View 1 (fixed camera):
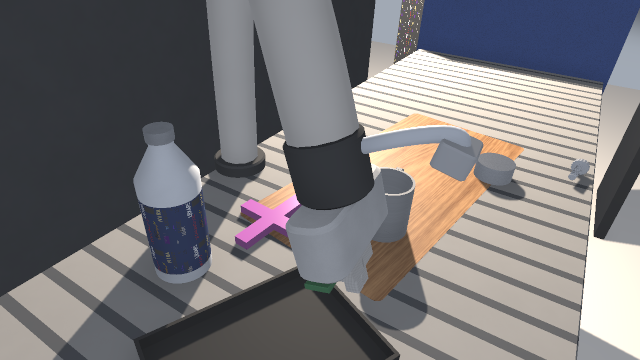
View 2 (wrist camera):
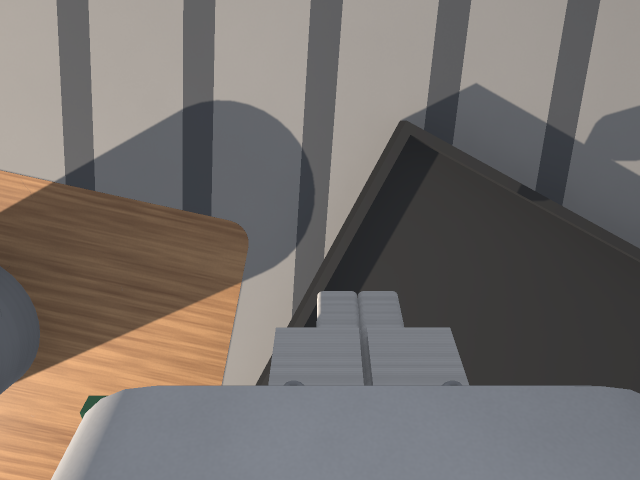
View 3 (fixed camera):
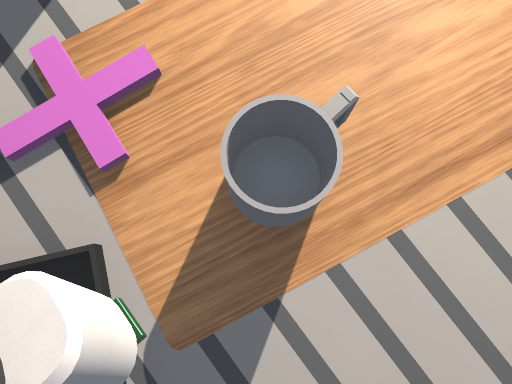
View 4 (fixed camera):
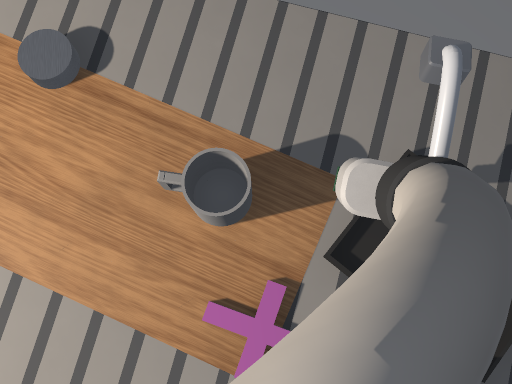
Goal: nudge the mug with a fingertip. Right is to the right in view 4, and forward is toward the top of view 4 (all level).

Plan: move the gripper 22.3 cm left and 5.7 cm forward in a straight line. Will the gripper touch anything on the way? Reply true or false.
true
